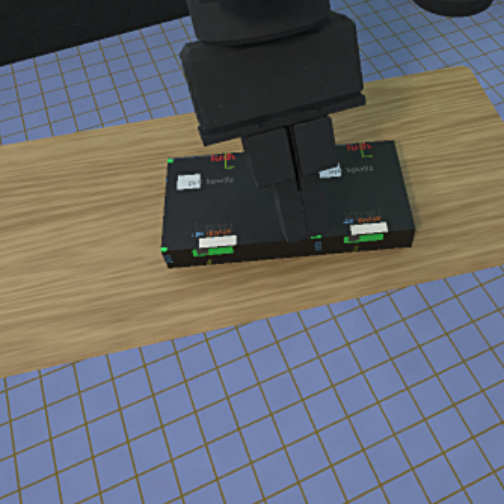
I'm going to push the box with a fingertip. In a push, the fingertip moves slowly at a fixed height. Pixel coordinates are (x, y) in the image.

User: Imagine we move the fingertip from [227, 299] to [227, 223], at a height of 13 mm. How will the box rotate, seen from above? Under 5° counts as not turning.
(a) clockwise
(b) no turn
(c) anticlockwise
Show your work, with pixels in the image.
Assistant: In the image, it goes mostly up.
The center of mass is at [286, 201].
The push's line passes left of the center of mass.
Pushing up, left of the center of mass, turns it clockwise.
Answer: a
